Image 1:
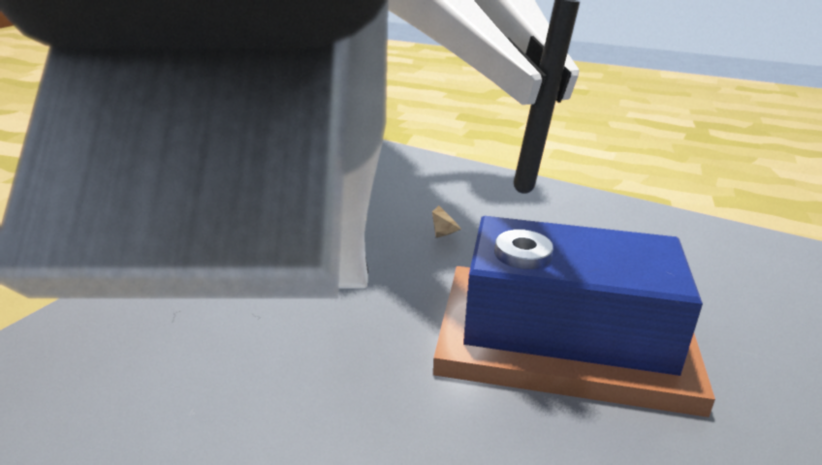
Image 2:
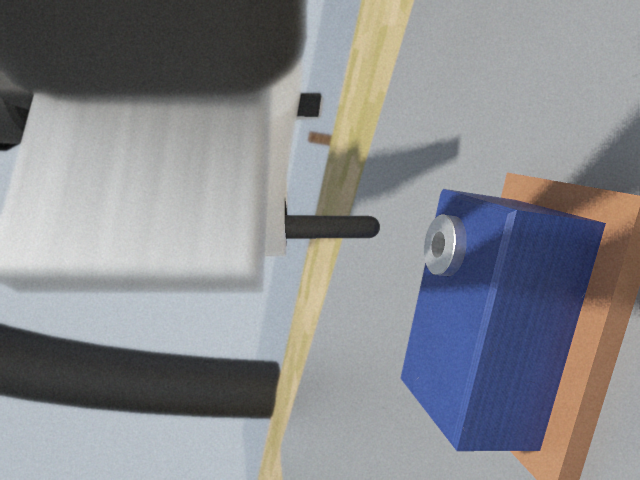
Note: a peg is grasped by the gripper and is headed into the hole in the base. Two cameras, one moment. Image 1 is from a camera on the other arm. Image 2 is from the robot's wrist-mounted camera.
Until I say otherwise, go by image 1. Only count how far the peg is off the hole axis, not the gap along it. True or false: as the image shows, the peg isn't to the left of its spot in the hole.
False

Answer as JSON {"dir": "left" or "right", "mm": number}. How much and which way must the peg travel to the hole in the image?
{"dir": "right", "mm": 3.2}

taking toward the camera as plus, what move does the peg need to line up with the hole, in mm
-3.1 mm

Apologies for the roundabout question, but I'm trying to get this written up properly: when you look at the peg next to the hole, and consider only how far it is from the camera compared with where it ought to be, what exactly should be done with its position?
Move it farther from the camera

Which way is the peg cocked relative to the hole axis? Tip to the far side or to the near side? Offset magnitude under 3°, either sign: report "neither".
near side

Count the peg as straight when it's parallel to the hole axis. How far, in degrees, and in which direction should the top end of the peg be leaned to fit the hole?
6° to the left
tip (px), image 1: (522, 192)
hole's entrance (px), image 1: (524, 243)
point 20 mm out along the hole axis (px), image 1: (530, 197)
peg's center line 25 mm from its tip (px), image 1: (537, 127)
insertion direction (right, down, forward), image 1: [-0.02, 0.87, 0.49]
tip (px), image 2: (379, 227)
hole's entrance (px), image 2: (438, 244)
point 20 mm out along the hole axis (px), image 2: (387, 238)
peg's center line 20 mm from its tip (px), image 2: (326, 227)
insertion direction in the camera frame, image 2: [0.96, 0.11, 0.26]
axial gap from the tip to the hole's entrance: 23.0 mm
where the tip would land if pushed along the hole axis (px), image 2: (436, 234)
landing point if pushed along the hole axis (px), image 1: (515, 246)

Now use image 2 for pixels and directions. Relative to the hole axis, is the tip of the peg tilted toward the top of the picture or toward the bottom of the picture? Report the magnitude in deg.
6° up

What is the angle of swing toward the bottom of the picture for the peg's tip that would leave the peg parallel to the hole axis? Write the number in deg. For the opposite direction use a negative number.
6
